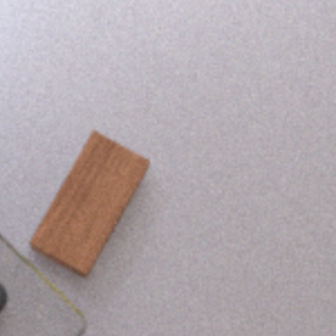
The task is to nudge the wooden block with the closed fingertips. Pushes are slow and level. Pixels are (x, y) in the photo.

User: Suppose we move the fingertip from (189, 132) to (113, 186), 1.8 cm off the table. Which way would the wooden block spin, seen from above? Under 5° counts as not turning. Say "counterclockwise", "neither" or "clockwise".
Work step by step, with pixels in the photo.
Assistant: In the photo, it goes mostly left.
The center of mass is at (89, 205).
The push's line passes through the center of mass.
Pushing left, through the center of mass, slides it with almost no turn.
Answer: neither
